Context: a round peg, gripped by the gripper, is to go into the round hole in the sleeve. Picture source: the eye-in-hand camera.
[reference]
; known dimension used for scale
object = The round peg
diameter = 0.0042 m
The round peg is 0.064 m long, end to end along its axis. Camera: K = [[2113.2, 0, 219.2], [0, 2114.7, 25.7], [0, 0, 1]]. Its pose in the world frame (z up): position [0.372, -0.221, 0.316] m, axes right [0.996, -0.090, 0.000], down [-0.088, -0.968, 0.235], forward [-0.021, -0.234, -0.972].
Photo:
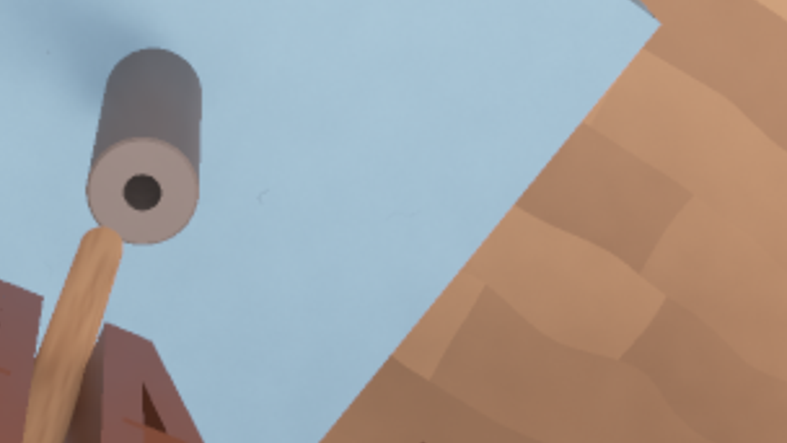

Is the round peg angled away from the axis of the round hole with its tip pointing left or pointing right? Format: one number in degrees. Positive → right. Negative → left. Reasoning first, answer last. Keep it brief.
Tip at [101, 247]
30 mm back along its center line: [65, 351]
If it were straight, that would be at [81, 370]
The difference has a component of 18.6 px left
At about 12.17 px/mm, that's 18.6 / 12.17 = 1.5 mm
Its back end leans asin(1.5 / 30) = 3° that way, so its tip points right
=> 3
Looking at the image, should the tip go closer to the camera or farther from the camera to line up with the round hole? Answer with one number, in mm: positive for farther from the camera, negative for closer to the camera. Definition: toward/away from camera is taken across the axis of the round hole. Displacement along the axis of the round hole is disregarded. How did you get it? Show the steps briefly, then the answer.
Tip at [101, 247], round hole at [142, 192]
Gap along the axis ≈ 40.5 mm
Pushed straight in, it lands at [120, 128]
Its miss has a component of 60.3 px closer to the camera
Scale that way ≈ 8.31 px/mm
Offset = 60.3 / 8.31 = 7.3 mm
=> 7.3
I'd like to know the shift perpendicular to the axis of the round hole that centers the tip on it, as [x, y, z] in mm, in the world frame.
[1.7, -7.9, 0.0]
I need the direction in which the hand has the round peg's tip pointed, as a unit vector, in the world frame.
[0.04, -0.06, -1.00]
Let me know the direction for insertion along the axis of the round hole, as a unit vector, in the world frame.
[0.00, 0.00, -1.00]
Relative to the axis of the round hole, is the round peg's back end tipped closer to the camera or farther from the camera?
Closer
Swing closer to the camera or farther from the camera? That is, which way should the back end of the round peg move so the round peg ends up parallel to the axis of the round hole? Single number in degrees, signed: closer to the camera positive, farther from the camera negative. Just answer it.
-3
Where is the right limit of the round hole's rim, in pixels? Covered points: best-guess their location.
[161, 195]
